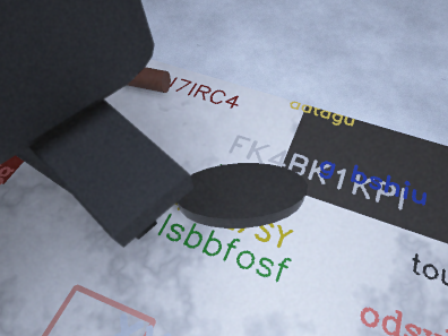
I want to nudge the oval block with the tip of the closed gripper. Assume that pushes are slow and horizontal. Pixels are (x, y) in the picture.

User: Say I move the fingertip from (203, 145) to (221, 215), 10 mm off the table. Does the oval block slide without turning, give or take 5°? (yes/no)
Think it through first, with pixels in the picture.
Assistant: In the picture, it goes mostly down.
The center of mass is at (241, 195).
The push's line passes left of the center of mass.
Pushing down, left of the center of mass, turns it counterclockwise.
Answer: no
